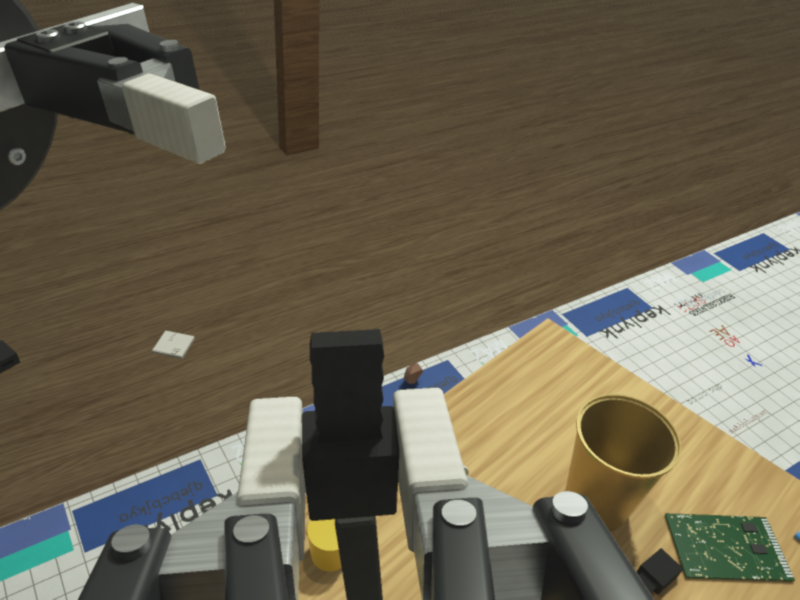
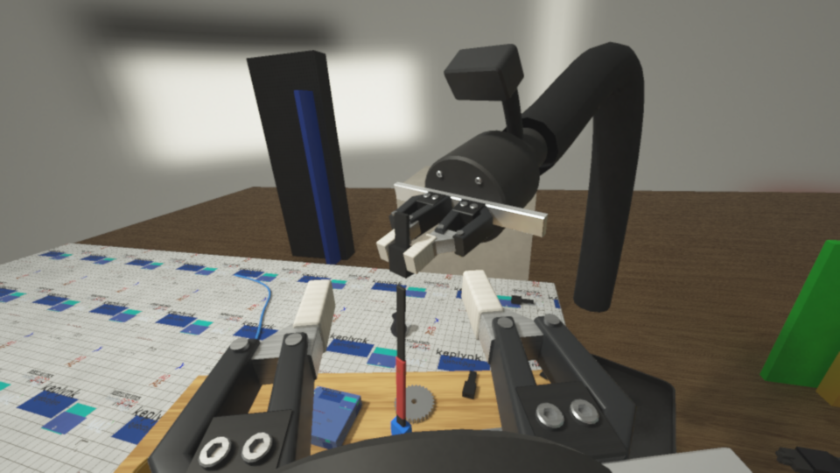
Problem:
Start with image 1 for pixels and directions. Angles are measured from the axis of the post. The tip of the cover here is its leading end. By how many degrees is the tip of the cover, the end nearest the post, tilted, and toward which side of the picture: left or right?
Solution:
3° to the left
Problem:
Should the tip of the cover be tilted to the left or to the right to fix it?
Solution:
The tip should be tilted to the right.
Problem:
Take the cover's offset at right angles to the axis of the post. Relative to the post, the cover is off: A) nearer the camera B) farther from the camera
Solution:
A
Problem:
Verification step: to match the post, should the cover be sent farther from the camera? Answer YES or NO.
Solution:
YES
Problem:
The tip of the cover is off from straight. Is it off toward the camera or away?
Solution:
away
